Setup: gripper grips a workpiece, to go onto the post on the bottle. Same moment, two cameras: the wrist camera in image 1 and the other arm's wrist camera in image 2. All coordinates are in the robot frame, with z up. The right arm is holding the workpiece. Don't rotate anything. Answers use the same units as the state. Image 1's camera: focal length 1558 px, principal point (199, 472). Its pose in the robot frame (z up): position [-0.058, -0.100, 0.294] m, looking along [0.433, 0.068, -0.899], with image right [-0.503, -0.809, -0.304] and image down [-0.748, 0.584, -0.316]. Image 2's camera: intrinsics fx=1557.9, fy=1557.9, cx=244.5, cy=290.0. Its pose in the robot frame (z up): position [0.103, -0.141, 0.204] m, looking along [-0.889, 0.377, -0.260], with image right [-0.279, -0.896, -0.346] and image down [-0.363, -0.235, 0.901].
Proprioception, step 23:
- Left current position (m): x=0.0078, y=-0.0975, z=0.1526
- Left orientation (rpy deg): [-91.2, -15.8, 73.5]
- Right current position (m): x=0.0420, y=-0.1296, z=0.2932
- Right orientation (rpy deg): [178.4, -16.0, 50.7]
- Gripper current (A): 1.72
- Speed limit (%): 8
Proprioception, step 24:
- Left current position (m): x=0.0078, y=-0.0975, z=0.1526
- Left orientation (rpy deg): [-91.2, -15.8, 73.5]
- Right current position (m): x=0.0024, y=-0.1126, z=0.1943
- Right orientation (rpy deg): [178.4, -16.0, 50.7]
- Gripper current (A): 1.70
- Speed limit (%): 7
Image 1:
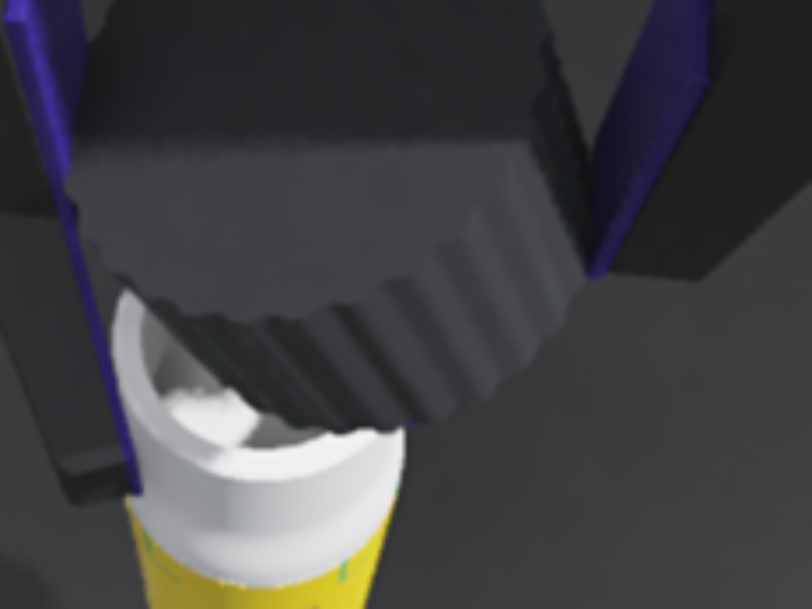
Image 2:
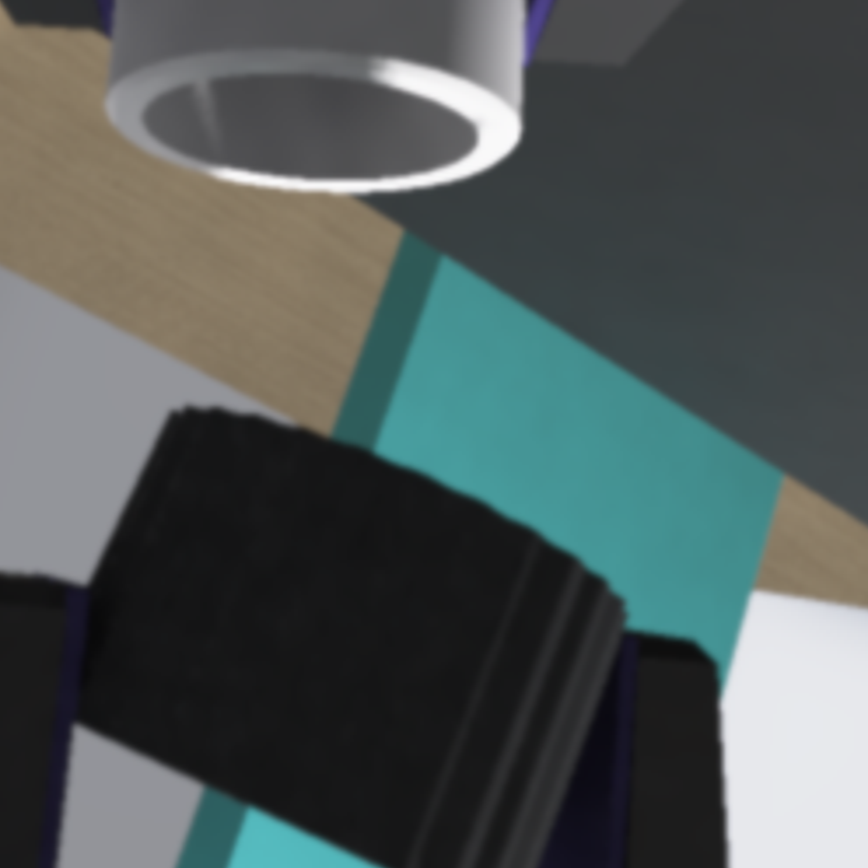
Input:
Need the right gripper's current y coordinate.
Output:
-0.1126 m

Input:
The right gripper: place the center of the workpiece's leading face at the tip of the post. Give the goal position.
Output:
x=0.0130, y=-0.1014, z=0.1723

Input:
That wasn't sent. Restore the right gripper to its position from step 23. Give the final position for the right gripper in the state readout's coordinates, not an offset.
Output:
x=0.0420, y=-0.1296, z=0.2932

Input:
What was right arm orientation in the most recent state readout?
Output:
[178.4, -16.0, 50.7]

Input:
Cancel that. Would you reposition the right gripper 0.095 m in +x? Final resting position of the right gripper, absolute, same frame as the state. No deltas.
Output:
x=0.0974, y=-0.1126, z=0.1943
